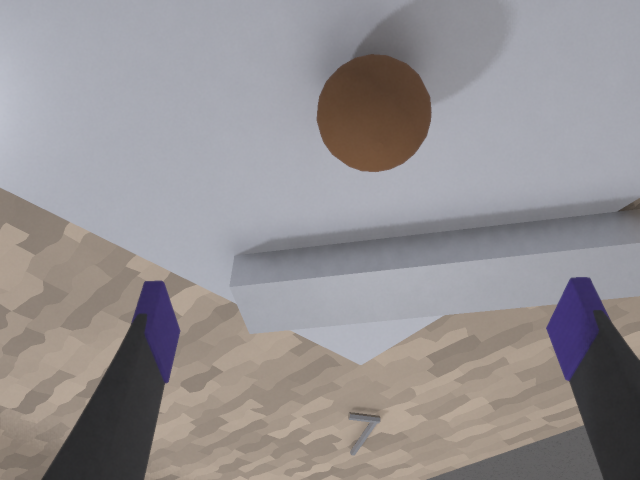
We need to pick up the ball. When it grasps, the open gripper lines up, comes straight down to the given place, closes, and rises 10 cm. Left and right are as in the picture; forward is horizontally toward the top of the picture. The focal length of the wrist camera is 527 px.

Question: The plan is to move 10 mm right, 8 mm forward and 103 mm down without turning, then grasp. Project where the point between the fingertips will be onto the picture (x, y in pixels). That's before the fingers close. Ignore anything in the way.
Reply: [376, 79]

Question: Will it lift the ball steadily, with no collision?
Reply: Yes.

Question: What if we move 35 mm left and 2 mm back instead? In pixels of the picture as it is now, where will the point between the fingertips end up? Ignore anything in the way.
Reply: [227, 310]

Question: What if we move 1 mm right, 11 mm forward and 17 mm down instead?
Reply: [365, 227]

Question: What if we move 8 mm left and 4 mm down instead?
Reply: [332, 293]

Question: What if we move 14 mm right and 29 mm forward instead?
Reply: [439, 220]

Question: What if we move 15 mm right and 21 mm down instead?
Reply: [414, 247]

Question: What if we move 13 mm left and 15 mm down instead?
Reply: [312, 262]

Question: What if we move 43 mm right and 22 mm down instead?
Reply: [511, 244]

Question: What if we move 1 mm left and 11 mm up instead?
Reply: [363, 340]
